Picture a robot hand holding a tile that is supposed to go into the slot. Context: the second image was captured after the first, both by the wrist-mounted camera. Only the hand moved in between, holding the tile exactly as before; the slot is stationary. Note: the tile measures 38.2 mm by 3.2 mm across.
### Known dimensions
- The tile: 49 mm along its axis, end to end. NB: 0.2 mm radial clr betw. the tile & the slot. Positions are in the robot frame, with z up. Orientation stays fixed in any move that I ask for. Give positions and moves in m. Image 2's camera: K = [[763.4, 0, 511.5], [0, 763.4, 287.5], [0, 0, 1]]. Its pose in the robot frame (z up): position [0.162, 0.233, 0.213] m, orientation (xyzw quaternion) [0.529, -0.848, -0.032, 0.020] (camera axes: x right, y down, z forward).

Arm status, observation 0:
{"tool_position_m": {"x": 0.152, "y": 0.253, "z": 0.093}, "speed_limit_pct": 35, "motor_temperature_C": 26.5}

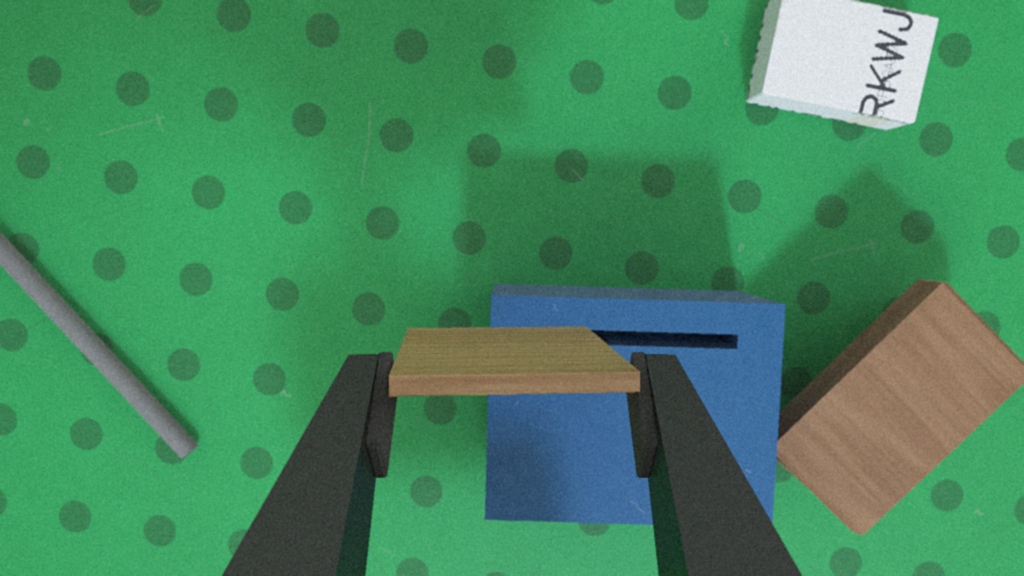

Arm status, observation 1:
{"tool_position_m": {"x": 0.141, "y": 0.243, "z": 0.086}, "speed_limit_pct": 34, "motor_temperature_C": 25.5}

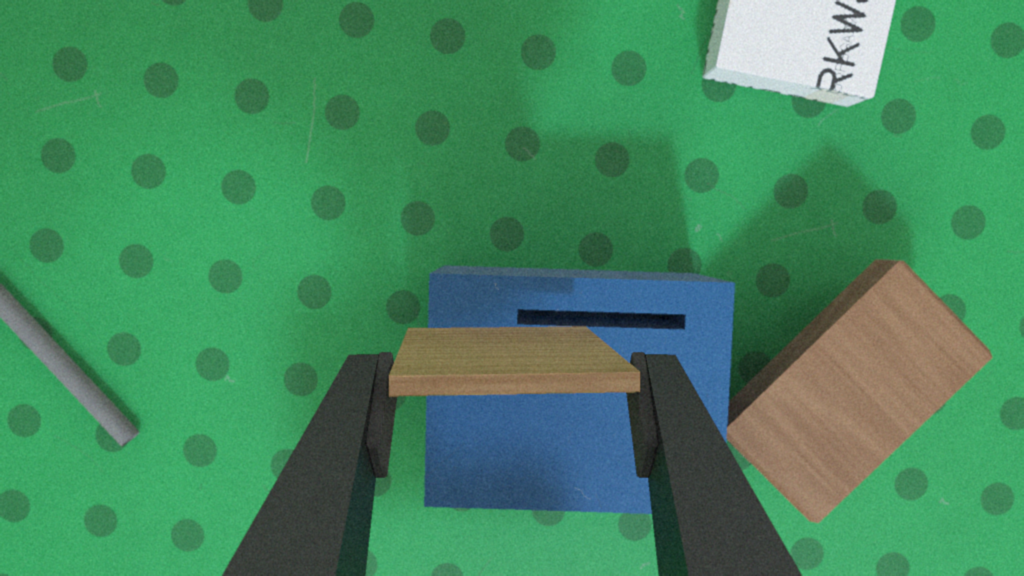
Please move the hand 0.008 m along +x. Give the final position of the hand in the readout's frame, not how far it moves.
{"x": 0.149, "y": 0.243, "z": 0.086}
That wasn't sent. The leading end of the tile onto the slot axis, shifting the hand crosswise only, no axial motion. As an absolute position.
{"x": 0.132, "y": 0.221, "z": 0.086}
